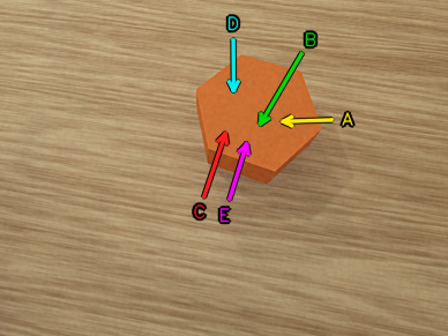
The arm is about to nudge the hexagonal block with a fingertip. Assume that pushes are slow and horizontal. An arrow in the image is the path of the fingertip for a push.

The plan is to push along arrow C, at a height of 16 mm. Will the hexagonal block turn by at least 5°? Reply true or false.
true

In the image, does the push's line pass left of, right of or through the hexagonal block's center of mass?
Left of it

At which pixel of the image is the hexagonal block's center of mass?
[254, 117]

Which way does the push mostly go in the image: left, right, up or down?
up

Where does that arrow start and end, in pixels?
From [203, 196] to [225, 133]
